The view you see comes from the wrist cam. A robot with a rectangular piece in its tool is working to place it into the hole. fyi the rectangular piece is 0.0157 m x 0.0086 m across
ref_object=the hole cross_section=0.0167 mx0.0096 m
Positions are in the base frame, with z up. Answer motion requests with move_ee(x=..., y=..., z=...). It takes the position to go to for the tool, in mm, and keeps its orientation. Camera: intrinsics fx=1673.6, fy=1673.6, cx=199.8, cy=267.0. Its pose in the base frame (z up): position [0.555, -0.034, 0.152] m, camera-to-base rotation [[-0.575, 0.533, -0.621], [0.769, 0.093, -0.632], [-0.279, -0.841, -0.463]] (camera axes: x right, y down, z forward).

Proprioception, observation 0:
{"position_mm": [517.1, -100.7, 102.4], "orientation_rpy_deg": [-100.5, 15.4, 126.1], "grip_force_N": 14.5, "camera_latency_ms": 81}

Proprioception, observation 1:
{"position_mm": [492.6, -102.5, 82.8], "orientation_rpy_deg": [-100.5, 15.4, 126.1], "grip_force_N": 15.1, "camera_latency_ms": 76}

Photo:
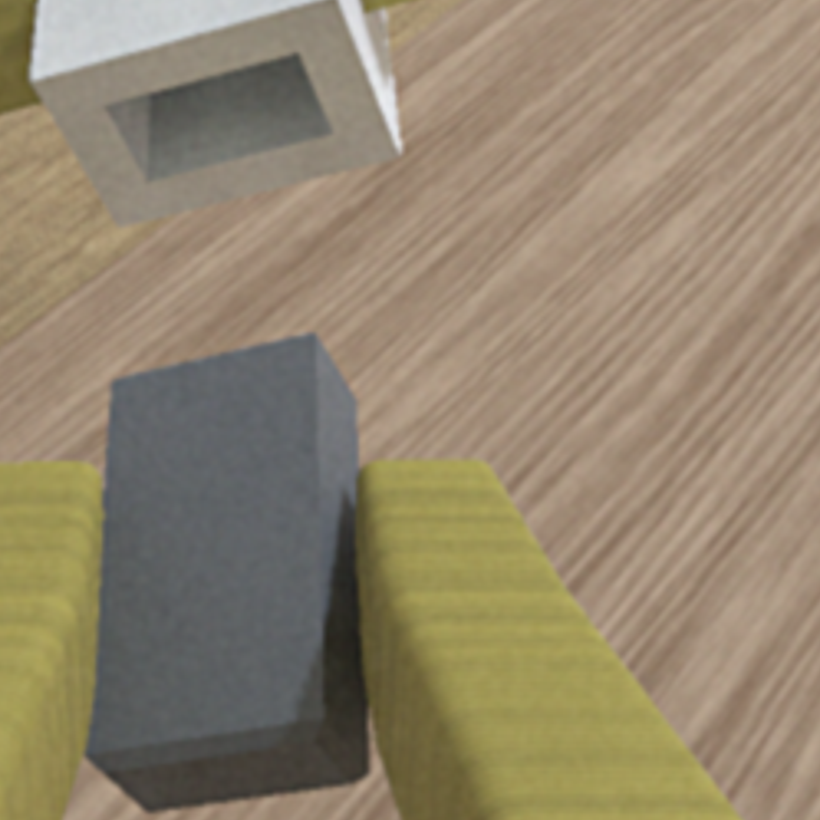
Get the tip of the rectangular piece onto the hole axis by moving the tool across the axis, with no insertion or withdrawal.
move_ee(x=493.4, y=-102.6, z=84.7)
